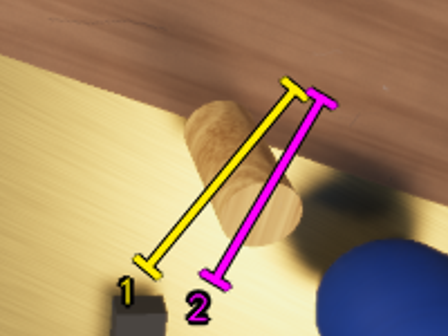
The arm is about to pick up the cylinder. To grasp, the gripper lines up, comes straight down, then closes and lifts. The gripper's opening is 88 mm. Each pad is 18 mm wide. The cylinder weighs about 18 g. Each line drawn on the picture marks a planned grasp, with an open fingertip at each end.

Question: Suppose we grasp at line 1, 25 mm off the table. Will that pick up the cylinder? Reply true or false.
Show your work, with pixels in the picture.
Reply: Open fingertips: [147, 267] and [295, 89]
Way in: clear.
The fingers overlap it by 31 mm from their tips.
Width at the pads: 25 mm
Once gripped, the pads press on it head-on.
Weight: about 18 g
Center of mass: [238, 169], 2 mm horizontally from the middle of where it's gripped
The pads can hold that.
Answer: true
